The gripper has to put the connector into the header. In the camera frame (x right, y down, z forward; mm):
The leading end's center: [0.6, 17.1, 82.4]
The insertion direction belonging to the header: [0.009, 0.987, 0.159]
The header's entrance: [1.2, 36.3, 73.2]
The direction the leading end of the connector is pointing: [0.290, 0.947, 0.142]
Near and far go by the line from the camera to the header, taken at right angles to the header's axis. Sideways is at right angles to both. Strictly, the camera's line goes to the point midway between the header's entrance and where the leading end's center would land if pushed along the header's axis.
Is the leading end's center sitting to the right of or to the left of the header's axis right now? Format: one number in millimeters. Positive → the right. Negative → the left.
-0.6
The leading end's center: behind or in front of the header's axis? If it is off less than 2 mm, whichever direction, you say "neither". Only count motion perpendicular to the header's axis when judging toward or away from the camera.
behind
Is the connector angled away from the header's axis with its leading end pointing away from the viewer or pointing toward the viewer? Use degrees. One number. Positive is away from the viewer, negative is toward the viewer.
0
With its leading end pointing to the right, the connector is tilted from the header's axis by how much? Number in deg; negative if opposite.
16
